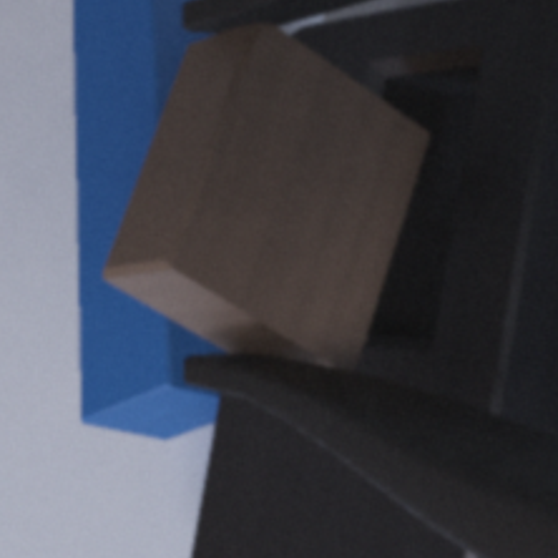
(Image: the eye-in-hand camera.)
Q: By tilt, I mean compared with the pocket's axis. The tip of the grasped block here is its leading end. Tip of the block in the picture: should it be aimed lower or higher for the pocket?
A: higher
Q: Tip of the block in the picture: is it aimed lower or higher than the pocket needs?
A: lower
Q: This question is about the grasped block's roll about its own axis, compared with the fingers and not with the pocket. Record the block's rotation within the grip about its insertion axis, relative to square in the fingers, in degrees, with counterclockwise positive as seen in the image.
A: +7°
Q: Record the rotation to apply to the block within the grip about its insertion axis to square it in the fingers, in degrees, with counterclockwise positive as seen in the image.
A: -7°
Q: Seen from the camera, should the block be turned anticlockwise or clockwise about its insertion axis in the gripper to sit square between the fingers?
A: Clockwise
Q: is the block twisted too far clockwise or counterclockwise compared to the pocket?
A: counterclockwise
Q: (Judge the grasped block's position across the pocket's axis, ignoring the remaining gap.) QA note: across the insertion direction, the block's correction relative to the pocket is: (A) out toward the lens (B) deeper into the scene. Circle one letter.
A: B
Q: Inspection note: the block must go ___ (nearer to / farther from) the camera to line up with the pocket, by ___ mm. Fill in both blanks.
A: Farther from, 5.0 mm
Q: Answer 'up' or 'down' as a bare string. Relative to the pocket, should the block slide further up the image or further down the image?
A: up
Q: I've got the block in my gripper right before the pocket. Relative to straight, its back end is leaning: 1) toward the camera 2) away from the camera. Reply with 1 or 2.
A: 2
